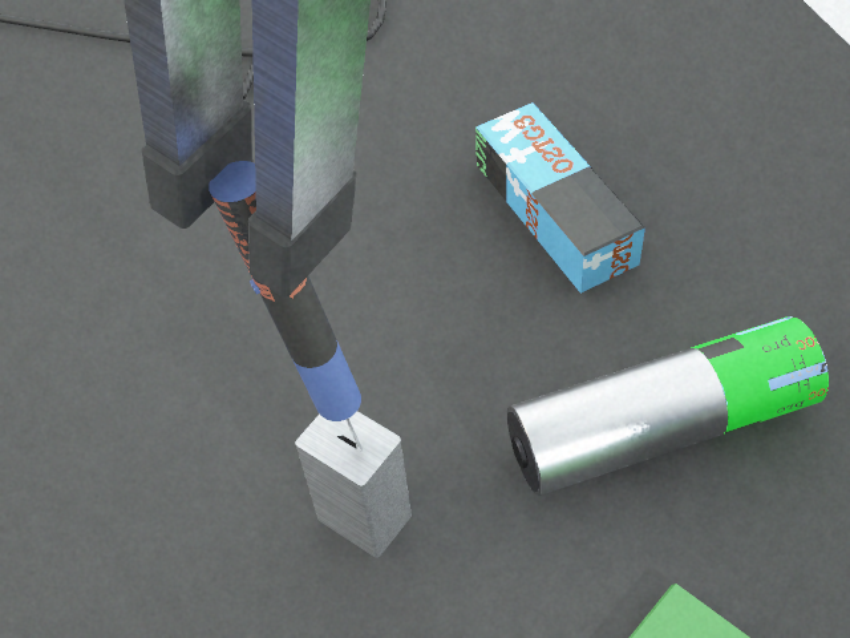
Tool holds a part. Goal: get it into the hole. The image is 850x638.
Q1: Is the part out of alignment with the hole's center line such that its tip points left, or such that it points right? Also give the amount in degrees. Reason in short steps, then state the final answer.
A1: Tip at (359, 445)
50 mm back along its center line: (278, 272)
If it were straight, that would be at (327, 293)
The difference has a component of 44.3 px left
At about 5.96 px/mm, that's 44.3 / 5.96 = 7.4 mm
Its rear end leans asin(7.4 / 50) = 9° that way, so its tip points right
Answer: Right, 9°

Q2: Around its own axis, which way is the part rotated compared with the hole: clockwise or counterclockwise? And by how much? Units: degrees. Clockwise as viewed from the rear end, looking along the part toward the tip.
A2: Clockwise, 28°

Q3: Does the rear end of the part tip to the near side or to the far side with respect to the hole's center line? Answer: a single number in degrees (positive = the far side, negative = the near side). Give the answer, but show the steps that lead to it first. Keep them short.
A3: If it were straight, the part would be seen about 31° from end-on
It's seen about 40° from end-on
Its rear end leans 40 - 31 = 9° to the far side, so its tip points to the near side
Answer: 9

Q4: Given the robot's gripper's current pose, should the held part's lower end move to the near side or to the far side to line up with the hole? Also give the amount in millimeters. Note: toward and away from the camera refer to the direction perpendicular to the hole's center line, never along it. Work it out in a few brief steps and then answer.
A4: Tip at (359, 445), hole at (347, 441)
Gap along the axis ≈ 0.5 mm
Pushed straight in, it lands at (359, 446)
Its miss has a component of 7.8 px to the near side
Scale that way ≈ 4.25 px/mm
Offset = 7.8 / 4.25 = 1.8 mm
Answer: Far side, 1.8 mm
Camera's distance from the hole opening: 23.0 cm
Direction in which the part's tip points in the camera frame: [0.24, 0.66, 0.71]
